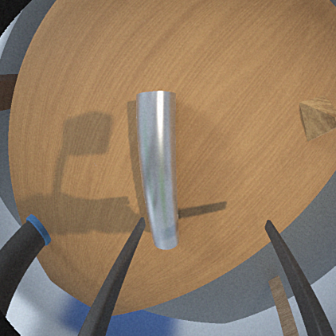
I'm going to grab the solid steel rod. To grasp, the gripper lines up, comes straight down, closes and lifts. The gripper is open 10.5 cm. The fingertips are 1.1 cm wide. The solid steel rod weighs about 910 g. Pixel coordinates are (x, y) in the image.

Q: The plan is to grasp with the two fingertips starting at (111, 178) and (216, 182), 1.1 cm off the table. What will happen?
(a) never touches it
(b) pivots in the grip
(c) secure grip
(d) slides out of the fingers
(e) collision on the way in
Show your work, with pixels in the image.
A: Way in: clear.
The fingers overlap it by 2.0 cm from their tips.
Width at the pads: 3.1 cm
Once gripped, the pads press on it head-on.
Weight: about 910 g
Center of mass: (159, 182), 0.1 cm horizontally from the middle of where it's gripped
The pads can hold that.
Answer: c
